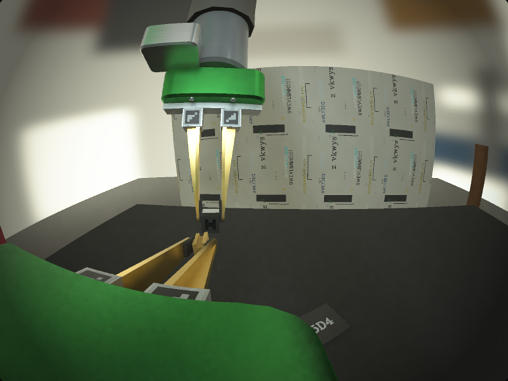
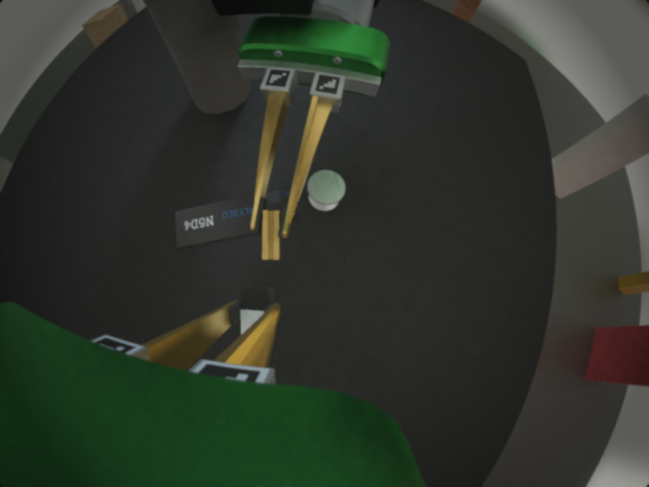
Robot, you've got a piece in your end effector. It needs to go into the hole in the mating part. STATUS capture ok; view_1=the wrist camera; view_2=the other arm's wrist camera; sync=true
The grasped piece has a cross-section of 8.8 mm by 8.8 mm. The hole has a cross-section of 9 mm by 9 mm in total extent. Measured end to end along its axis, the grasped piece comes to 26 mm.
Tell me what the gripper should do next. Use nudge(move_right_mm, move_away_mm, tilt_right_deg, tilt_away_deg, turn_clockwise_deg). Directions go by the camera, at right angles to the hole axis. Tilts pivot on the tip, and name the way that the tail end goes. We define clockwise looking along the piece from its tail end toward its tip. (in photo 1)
nudge(4.5, -6.2, 0, 6, 8)

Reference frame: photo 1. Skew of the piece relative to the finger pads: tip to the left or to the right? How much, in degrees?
11 degrees left

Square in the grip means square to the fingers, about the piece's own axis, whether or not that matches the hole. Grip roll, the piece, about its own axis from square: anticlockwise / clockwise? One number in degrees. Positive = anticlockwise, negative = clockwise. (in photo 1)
7
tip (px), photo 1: (202, 238)
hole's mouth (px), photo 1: (210, 224)
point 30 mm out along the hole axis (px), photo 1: (209, 239)
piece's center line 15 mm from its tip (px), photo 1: (201, 244)
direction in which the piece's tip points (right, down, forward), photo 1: [-0.19, -0.05, 0.98]
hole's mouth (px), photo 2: (258, 288)
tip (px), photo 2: (271, 259)
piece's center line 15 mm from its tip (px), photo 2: (271, 231)
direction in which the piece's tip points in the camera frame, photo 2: [-0.01, 1.00, 0.00]
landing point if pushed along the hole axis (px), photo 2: (270, 287)
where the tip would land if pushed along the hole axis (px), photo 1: (204, 230)
